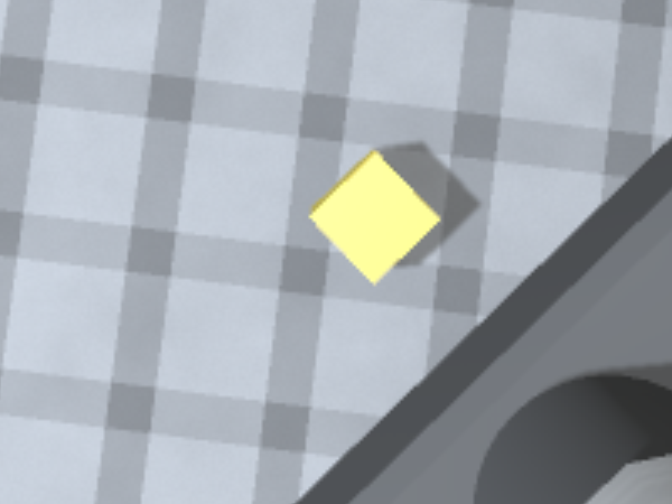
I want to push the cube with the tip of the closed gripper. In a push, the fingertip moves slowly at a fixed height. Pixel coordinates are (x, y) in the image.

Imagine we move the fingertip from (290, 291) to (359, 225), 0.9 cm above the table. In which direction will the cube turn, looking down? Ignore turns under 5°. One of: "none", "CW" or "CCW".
none
